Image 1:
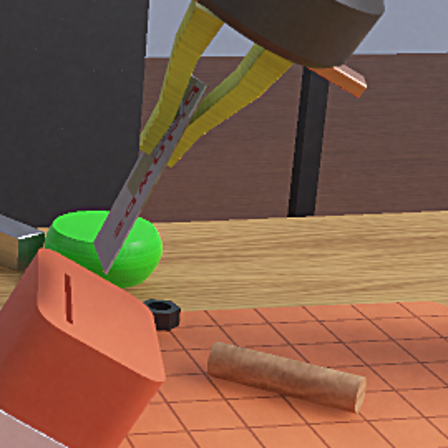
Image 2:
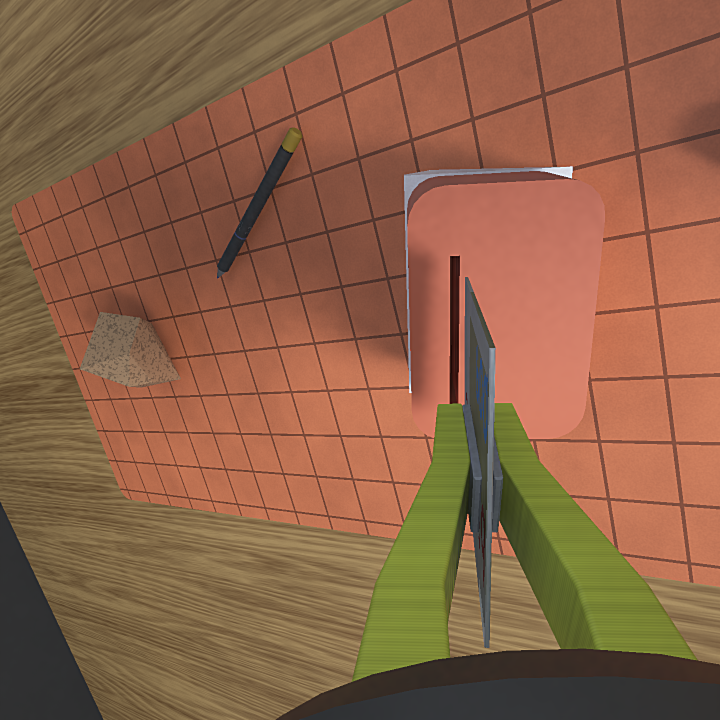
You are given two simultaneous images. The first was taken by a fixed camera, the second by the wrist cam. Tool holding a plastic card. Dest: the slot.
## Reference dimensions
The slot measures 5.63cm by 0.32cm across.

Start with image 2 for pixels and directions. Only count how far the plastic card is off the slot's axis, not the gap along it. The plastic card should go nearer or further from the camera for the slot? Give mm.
Nearer, 1.4 mm.

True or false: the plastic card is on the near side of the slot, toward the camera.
False

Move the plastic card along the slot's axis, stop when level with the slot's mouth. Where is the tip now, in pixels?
(459,339)

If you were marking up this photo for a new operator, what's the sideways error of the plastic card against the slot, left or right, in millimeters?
Right, 1.4 mm

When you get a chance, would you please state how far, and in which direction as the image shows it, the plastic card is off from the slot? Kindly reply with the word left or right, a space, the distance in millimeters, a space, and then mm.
right 1.4 mm

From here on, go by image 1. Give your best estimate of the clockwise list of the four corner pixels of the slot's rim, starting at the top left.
(64,272), (70,276), (72,324), (66,321)

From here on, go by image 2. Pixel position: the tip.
(465,364)

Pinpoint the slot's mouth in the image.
(454,337)

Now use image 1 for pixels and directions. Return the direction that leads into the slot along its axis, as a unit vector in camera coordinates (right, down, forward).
[-0.49, 0.82, 0.29]

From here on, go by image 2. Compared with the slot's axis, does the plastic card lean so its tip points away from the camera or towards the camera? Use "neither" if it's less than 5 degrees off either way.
away

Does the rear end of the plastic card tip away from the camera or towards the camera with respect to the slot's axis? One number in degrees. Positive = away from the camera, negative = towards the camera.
-7

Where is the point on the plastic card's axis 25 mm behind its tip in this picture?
(470,390)

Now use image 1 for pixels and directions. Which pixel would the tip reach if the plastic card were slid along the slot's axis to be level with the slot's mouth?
(71,300)

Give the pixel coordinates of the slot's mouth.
(68,297)

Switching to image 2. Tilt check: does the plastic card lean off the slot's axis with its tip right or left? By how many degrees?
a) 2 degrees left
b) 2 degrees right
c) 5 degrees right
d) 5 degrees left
b

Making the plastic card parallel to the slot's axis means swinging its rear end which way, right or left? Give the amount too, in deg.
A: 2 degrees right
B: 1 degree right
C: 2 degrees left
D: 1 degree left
A

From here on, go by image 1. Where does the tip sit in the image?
(99,258)

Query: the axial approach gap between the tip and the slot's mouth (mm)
22.6

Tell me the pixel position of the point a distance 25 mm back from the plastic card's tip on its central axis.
(127,207)

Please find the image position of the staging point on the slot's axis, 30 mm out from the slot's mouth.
(105,241)

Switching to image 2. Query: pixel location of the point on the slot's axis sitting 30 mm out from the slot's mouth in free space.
(462,370)

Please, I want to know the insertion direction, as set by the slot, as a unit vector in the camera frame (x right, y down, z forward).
[0.07, -0.37, 0.93]

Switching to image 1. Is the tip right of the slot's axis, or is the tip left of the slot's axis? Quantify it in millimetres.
1.8 mm right

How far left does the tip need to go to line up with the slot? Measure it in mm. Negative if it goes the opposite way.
1.8
